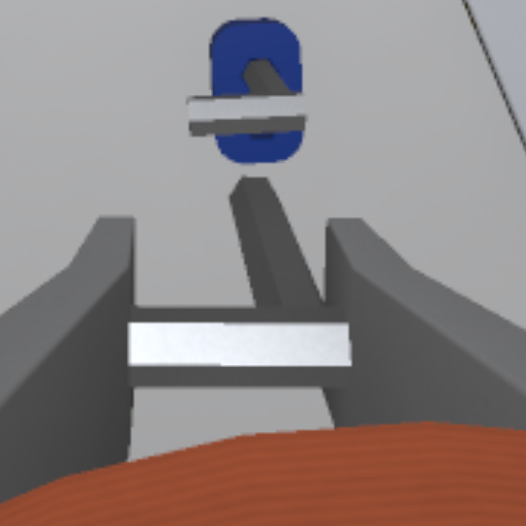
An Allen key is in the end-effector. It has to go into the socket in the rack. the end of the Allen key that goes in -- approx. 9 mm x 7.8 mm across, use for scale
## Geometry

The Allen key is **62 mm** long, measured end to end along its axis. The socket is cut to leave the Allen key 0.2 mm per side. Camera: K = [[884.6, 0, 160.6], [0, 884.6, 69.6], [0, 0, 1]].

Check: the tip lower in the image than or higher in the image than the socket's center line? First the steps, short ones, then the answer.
Tip at (253, 196), socket at (262, 125)
Gap along the axis ≈ 79.7 mm
Pushed straight in, it lands at (225, 107)
Its miss has a component of 17.5 px toward the top of the picture
Scale that way ≈ 3.65 px/mm
Offset = 17.5 / 3.65 = 4.8 mm
Answer: Higher
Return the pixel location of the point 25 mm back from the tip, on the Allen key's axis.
(270, 246)
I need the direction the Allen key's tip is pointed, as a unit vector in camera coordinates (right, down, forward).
[0.00, -0.16, 0.99]
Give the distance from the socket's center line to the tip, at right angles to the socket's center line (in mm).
11.0
